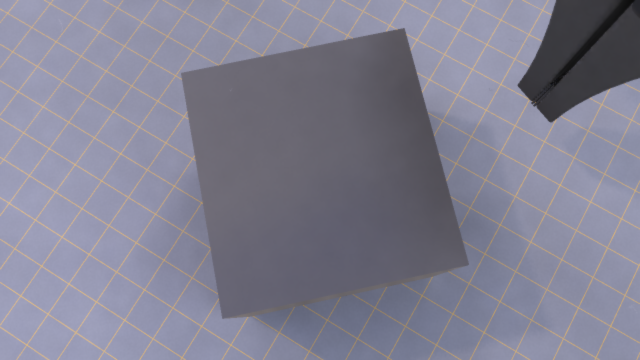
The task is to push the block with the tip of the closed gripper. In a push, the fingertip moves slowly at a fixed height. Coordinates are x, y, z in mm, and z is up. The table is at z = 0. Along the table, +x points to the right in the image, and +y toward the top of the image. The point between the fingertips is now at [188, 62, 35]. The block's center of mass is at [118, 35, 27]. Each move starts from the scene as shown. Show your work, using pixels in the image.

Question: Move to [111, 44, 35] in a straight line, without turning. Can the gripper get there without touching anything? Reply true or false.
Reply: Path of the gripper's tip: [545, 95] to [296, 152]
Height above the table: 35 mm to 35 mm
After 33 mm, a finger hits the block at [419, 89].
Answer: false

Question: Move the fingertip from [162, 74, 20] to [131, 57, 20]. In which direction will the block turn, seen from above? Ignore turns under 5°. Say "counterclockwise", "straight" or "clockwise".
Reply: Center of mass: [319, 186]
Path: [449, 78] to [357, 125]
Looking along the push, its line passes 14 mm right of the center of mass.
Pushing on the right turns it counterclockwise.
Answer: counterclockwise
